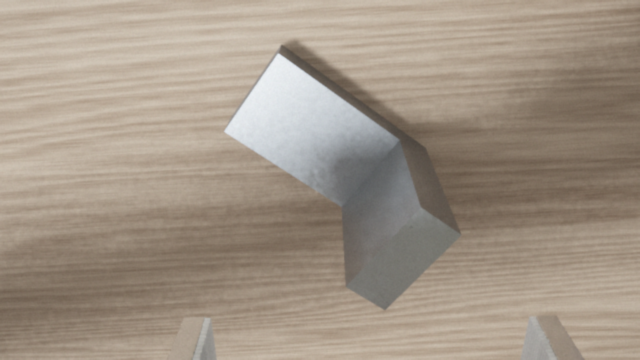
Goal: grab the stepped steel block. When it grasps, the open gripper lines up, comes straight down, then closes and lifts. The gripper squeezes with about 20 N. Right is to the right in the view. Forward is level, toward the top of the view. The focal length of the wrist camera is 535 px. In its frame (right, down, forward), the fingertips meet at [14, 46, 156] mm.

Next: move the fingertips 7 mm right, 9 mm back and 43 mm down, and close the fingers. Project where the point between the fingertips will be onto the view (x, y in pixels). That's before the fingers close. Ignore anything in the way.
[377, 274]

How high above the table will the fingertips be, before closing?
69 mm

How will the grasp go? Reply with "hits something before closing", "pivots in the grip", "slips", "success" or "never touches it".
pivots in the grip

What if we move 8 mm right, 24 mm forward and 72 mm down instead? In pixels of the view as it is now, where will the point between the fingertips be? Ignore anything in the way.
[379, 158]

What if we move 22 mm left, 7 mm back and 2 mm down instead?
[293, 350]

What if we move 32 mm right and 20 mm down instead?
[464, 296]

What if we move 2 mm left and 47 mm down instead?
[354, 247]

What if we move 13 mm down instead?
[365, 309]

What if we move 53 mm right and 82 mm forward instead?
[624, 59]

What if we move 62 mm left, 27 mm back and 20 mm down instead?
[183, 353]
